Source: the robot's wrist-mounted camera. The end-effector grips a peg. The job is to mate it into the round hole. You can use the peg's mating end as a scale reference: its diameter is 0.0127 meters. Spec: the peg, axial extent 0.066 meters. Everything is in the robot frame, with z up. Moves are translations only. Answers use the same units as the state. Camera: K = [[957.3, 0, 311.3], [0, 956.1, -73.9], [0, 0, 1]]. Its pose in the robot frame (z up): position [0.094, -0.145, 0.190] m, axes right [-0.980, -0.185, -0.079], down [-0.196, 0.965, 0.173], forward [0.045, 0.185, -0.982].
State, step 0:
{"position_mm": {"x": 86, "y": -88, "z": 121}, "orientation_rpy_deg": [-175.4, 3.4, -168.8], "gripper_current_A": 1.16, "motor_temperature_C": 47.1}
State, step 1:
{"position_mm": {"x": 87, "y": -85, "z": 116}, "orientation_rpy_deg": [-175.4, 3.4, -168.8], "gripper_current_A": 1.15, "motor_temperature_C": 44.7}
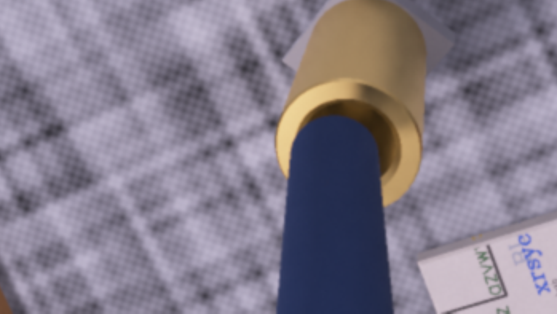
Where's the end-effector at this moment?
{"x": 87, "y": -85, "z": 116}
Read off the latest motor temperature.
44.7 C
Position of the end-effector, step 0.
{"x": 86, "y": -88, "z": 121}
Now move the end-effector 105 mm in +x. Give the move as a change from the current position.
{"x": 105, "y": 0, "z": 0}
